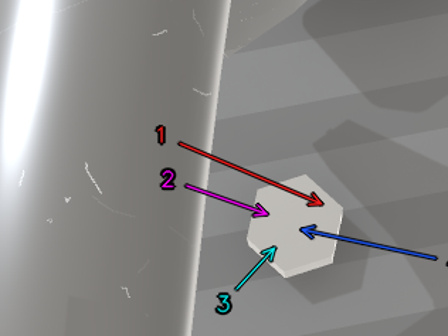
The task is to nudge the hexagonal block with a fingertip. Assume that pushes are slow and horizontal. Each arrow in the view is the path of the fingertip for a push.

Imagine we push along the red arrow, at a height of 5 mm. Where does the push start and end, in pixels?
From (179, 143) to (321, 203)

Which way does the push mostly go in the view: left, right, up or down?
right

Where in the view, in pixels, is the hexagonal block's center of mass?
(295, 226)

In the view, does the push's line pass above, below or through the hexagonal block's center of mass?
Above it

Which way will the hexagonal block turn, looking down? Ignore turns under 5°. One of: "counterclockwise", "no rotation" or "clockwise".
clockwise
